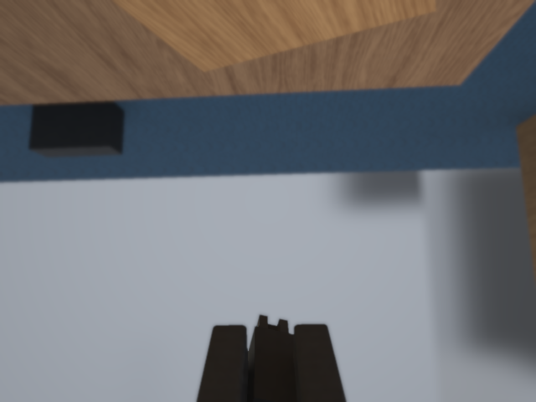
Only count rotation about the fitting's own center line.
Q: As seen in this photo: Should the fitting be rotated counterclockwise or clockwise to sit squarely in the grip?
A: counterclockwise
